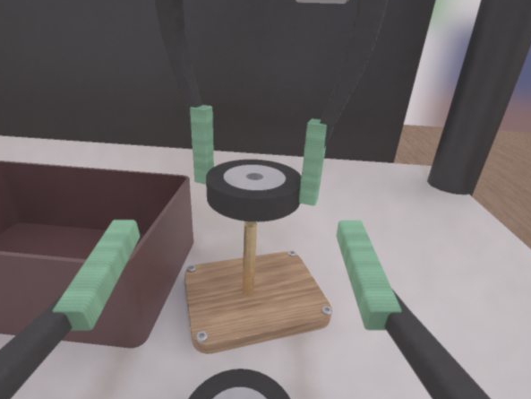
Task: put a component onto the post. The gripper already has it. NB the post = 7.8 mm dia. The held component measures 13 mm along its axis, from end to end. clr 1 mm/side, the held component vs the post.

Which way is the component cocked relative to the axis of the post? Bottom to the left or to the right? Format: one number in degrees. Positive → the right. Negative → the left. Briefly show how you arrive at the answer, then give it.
Bottom at (253,198)
10 mm back along its center line: (254,182)
If it were straight, that would be at (254,182)
The difference has a component of 0.0 px to the left
At about 1.8 px/mm, that's 0.0 / 1.8 = 0.0 mm
Its tail end leans asin(0.0 / 10) = 0° that way
=> 0
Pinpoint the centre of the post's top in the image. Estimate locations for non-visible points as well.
(250,222)
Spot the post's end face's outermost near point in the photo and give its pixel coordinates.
(250,225)
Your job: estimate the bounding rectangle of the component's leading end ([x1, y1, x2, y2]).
[206, 179, 300, 222]
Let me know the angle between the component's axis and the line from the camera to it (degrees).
62
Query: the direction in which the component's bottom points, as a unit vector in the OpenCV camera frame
[-0.05, 0.88, 0.48]
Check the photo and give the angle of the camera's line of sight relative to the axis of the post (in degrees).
58
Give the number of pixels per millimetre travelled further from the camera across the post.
0.9
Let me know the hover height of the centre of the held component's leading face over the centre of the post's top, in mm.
16.5
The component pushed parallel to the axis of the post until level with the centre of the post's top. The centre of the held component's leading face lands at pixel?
(252,222)
